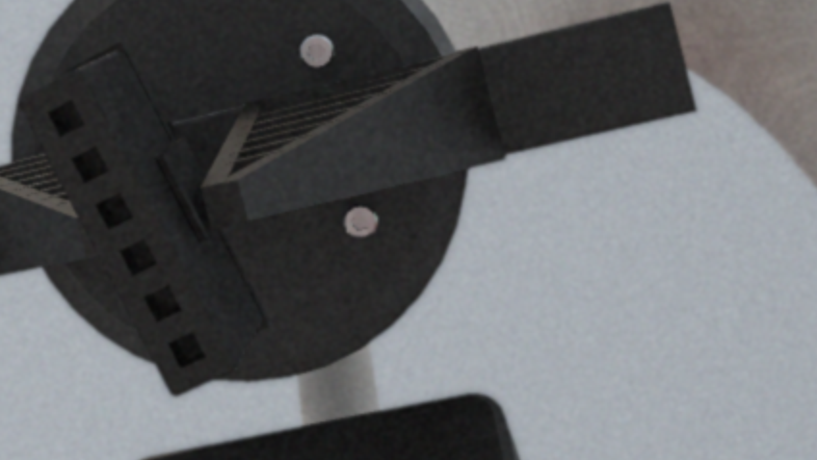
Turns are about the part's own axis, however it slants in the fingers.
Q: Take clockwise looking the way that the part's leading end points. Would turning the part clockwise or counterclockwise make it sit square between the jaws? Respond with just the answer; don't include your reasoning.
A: Counterclockwise

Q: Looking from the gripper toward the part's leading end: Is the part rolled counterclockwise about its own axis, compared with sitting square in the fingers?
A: No

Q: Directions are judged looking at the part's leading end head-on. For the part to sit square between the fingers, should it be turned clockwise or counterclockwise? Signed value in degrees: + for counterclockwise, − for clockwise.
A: -13
